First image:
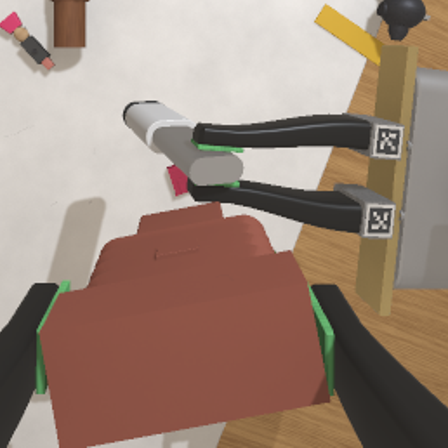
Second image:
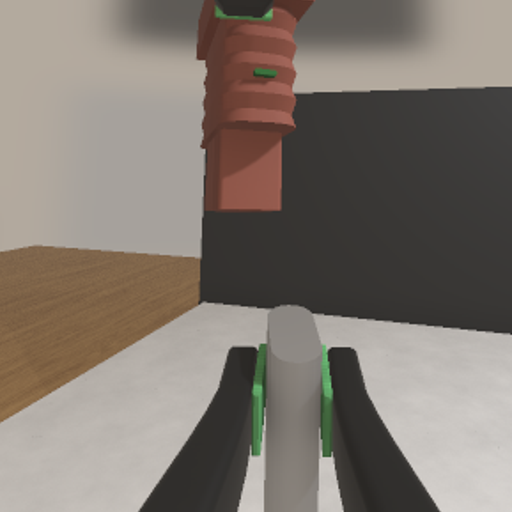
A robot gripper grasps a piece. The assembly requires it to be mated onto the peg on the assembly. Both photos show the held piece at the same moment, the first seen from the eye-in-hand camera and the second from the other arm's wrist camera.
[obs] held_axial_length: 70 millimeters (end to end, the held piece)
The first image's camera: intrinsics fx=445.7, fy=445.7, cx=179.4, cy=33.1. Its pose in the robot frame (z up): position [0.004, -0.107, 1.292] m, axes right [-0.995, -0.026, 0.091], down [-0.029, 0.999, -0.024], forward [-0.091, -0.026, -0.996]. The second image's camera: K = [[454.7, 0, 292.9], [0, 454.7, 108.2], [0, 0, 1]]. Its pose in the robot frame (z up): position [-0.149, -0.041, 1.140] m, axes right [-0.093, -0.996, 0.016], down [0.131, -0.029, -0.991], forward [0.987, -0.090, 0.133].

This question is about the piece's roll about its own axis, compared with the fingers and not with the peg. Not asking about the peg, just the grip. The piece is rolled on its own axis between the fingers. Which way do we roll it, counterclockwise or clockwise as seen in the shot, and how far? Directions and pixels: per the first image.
Clockwise, 11°

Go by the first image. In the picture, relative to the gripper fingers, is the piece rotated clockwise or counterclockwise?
It's rotated counterclockwise.

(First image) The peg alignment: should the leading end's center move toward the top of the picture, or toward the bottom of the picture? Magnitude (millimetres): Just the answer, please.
up, 13.5 mm

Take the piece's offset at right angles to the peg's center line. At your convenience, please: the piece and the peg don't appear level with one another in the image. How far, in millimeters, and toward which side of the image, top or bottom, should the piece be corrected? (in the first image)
Toward the top, 13.5 mm

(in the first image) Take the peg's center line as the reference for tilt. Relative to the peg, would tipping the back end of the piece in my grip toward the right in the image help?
Yes

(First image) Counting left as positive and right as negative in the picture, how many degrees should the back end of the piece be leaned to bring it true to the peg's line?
-18°

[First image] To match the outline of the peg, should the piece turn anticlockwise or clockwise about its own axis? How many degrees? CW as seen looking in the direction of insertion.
clockwise, 11 degrees

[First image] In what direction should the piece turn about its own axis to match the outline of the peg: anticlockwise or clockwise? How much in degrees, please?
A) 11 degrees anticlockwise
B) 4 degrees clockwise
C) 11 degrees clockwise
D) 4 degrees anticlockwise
C
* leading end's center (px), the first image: [184, 231]
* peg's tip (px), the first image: [217, 170]
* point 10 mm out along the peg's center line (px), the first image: [226, 177]
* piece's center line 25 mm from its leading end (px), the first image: [184, 264]
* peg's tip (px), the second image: [293, 330]
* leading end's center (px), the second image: [239, 211]
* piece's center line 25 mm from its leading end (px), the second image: [242, 126]
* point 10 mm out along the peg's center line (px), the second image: [294, 291]
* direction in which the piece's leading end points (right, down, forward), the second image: [-0.01, 0.97, -0.23]
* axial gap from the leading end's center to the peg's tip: 23.6 mm
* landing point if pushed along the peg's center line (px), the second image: [238, 289]
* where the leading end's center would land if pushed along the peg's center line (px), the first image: [166, 207]

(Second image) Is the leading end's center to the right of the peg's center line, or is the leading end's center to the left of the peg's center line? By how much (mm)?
left, 14.9 mm

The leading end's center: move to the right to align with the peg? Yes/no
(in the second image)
yes
